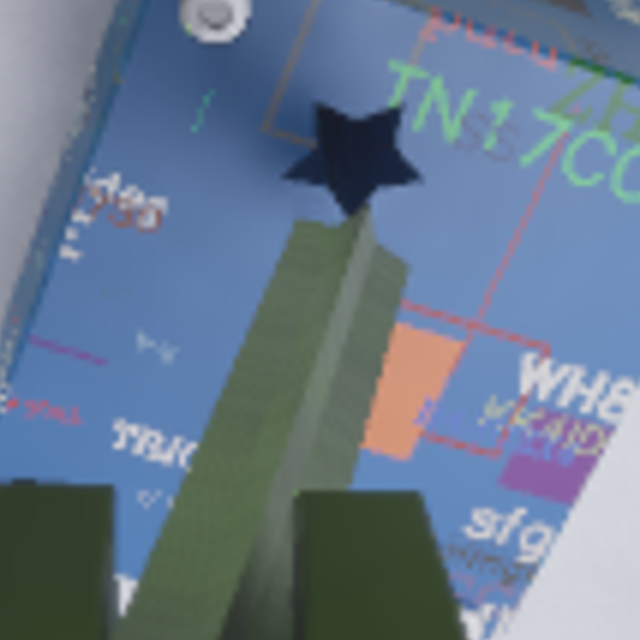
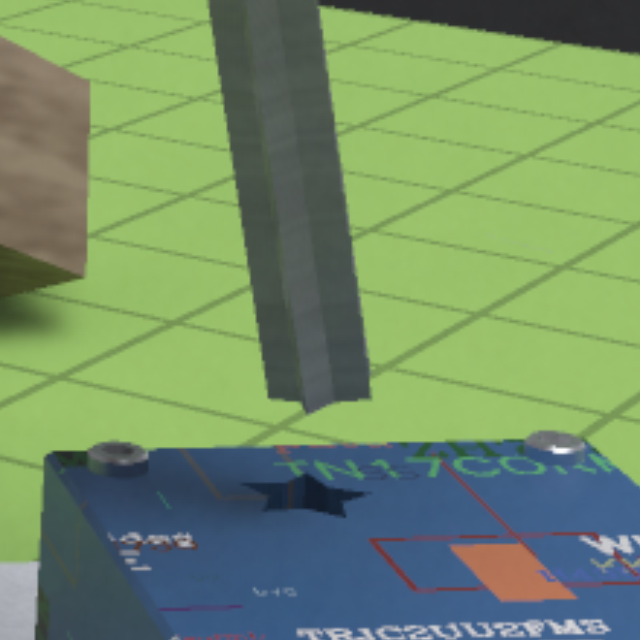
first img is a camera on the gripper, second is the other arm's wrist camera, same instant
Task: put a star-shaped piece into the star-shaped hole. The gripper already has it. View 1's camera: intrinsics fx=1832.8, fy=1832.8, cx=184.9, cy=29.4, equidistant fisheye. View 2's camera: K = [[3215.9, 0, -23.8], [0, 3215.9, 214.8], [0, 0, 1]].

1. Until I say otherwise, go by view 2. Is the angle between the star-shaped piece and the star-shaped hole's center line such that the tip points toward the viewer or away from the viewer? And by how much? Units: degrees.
5 degrees away

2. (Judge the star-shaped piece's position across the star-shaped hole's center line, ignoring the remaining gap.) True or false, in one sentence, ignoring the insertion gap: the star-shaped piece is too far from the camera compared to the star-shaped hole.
False, it is not too far from the camera.

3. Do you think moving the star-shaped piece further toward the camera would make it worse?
Yes

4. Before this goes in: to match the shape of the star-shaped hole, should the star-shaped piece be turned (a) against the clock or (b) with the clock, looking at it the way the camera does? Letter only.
b

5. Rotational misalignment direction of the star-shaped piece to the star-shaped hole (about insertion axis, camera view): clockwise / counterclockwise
counterclockwise
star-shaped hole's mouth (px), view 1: (355, 158)
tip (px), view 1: (346, 258)
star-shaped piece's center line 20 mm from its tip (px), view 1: (304, 378)
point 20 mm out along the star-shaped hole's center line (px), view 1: (376, 275)
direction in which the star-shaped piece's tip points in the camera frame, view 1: [0.22, -0.29, 0.93]
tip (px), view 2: (325, 392)
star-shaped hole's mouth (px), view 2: (305, 495)
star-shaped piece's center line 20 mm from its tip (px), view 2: (293, 175)
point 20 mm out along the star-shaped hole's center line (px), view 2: (321, 278)
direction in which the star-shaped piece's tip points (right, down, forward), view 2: [0.17, 0.94, 0.31]
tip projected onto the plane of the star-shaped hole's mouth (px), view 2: (316, 510)
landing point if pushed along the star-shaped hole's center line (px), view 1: (337, 196)

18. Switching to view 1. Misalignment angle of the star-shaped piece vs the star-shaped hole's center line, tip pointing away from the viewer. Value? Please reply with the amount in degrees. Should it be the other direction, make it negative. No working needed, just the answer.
6

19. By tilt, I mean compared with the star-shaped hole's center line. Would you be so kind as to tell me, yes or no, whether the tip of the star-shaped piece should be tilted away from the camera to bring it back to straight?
No

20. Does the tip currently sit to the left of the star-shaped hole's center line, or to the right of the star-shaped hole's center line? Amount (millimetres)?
1.9 mm left
